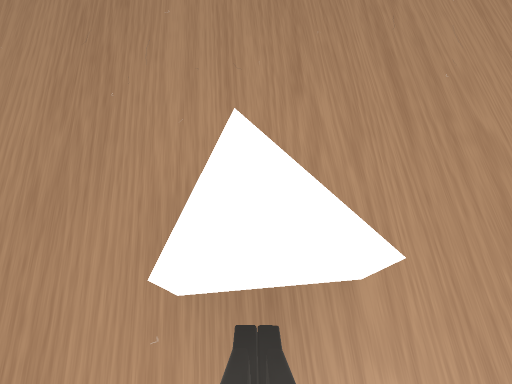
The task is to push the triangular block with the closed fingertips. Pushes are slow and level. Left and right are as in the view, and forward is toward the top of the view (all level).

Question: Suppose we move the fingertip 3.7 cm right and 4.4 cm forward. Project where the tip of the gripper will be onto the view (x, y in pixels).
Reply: [344, 231]

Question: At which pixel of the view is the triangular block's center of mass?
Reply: [260, 226]

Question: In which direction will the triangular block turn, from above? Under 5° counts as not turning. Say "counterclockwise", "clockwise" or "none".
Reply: counterclockwise

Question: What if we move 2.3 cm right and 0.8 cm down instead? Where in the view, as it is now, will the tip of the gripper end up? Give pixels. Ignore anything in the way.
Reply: [314, 348]

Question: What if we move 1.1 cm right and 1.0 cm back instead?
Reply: [288, 382]

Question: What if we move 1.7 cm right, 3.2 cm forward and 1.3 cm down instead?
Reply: [295, 266]

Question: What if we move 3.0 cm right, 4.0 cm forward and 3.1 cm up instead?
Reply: [351, 215]
